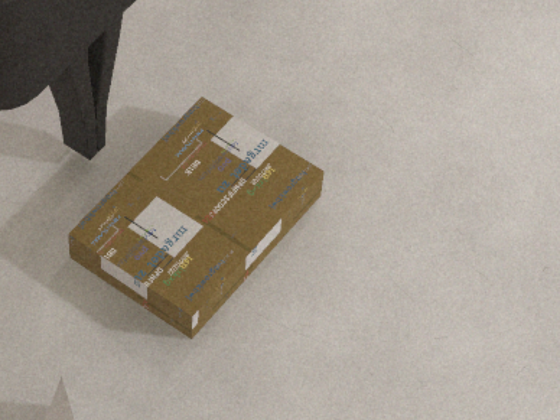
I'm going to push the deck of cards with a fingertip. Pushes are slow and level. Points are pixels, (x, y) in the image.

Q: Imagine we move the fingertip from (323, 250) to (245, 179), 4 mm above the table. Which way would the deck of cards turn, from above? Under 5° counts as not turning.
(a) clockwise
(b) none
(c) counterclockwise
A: c
